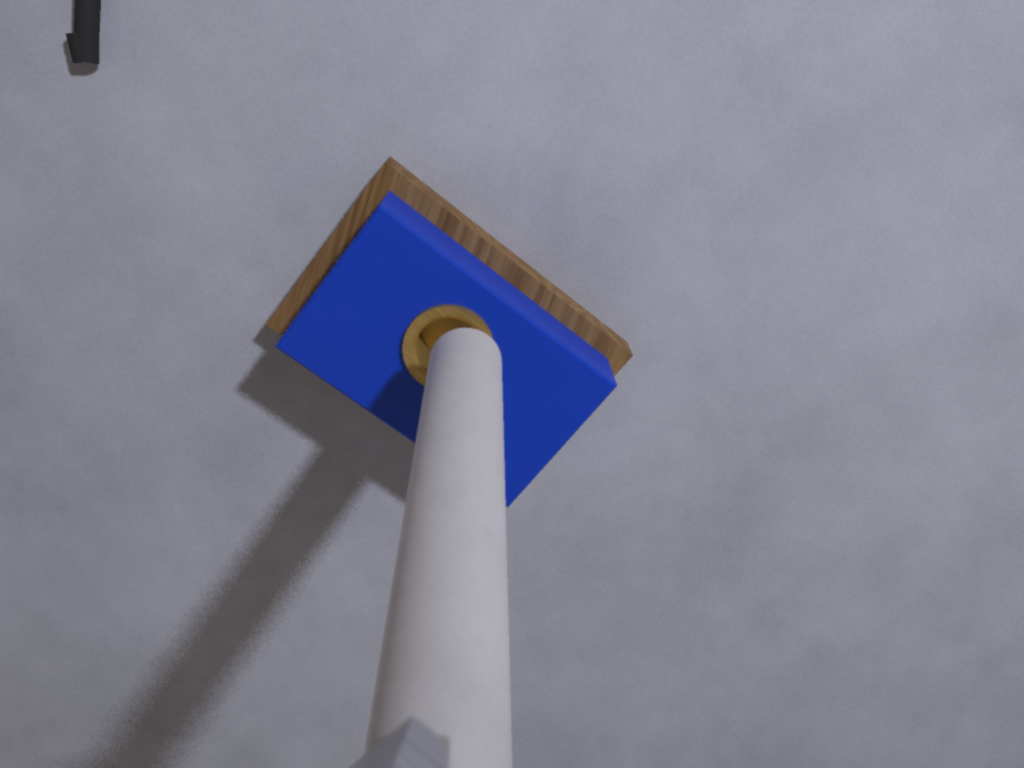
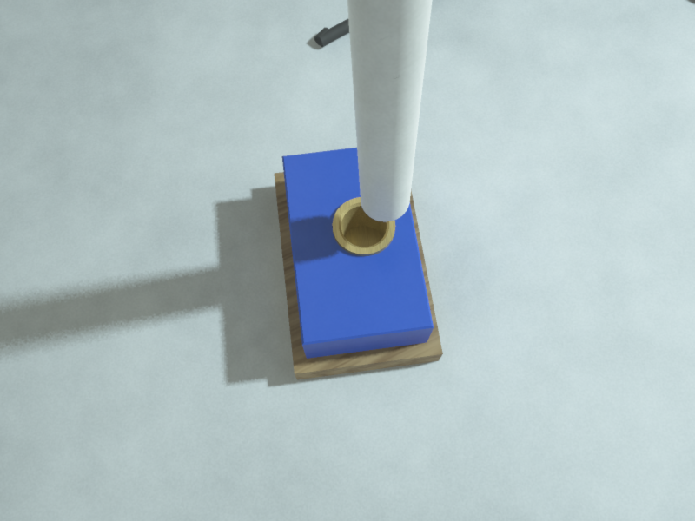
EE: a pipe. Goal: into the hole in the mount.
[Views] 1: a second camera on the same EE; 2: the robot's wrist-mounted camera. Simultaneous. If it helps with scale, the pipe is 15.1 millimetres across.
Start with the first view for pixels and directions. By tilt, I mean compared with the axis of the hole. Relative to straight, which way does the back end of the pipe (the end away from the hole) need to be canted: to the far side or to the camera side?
Camera side
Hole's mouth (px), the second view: (363, 224)
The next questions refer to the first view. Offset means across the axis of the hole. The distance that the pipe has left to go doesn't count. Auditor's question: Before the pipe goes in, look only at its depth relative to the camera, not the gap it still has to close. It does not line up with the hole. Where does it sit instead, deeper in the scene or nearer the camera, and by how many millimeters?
Nearer the camera, 5 mm
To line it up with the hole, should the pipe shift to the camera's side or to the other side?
the other side
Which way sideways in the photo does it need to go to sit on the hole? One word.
left
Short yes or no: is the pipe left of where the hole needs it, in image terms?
No
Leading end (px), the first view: (465, 361)
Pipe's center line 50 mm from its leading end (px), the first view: (457, 485)
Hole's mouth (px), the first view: (448, 350)
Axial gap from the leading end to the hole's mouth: 19 mm
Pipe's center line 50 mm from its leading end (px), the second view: (387, 106)
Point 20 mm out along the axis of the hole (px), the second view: (365, 197)
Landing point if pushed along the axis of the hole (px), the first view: (467, 333)
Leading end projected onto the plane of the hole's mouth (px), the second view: (382, 225)
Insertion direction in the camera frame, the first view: [-0.02, -0.37, 0.93]
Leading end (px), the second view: (385, 199)
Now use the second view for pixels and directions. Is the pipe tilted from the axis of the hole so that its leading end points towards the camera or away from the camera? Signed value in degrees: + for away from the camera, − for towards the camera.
+2.3
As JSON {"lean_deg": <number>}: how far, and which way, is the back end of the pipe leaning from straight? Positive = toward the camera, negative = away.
{"lean_deg": 2.3}
